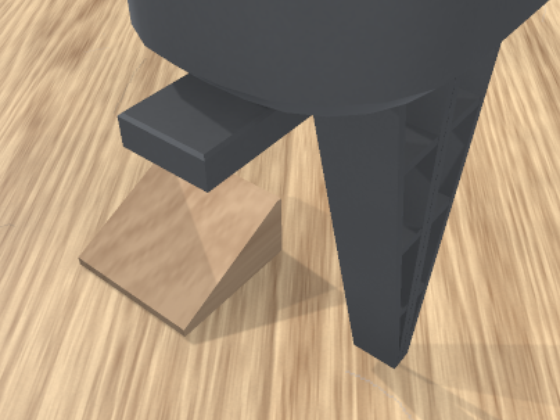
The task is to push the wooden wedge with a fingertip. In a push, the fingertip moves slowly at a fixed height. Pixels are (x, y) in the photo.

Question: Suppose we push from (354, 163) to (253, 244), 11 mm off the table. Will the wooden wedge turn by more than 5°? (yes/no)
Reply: yes
